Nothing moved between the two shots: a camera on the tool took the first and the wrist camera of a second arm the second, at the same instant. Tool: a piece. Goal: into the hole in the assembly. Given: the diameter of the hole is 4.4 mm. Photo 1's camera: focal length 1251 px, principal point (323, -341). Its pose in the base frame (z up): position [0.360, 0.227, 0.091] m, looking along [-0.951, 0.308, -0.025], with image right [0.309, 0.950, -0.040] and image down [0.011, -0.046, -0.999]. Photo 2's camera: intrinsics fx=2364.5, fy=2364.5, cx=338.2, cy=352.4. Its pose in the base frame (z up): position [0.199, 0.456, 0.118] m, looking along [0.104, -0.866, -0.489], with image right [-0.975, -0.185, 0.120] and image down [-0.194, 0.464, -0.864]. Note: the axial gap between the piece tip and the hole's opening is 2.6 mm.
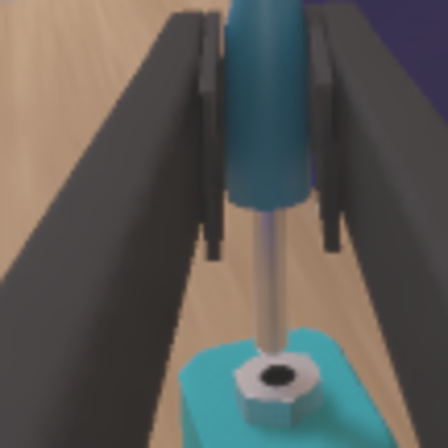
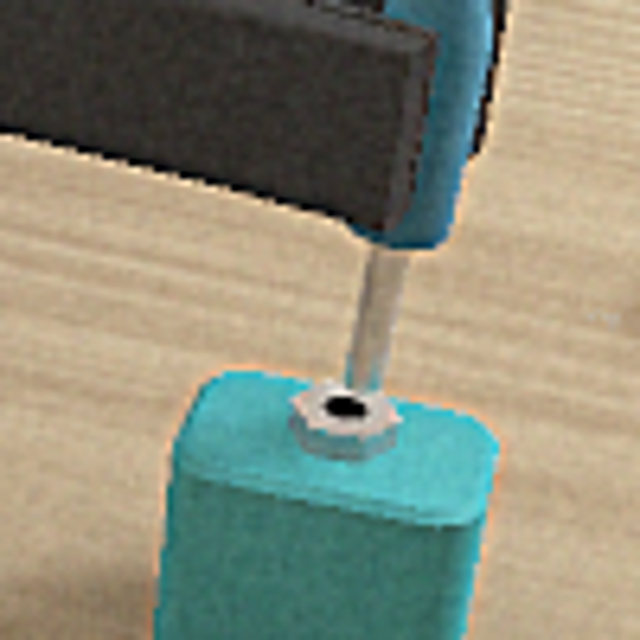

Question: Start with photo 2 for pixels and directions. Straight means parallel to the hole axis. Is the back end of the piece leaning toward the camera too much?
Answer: Yes
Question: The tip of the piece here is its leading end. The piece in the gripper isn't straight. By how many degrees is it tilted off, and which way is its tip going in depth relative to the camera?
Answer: 3°, tip away from the camera
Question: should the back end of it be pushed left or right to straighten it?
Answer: left
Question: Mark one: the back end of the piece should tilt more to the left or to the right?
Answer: left
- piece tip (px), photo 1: (271, 349)
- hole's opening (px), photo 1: (277, 376)
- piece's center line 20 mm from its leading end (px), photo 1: (268, 176)
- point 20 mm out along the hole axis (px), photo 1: (270, 206)
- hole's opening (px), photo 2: (345, 408)
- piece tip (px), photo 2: (361, 386)
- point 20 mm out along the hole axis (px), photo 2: (372, 221)
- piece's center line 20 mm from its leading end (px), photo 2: (399, 202)
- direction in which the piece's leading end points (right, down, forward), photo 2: [-0.17, 0.83, 0.53]
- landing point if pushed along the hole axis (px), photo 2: (358, 409)
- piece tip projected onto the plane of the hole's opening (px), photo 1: (272, 371)
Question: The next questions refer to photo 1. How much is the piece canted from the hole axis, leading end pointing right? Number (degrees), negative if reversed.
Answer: -1
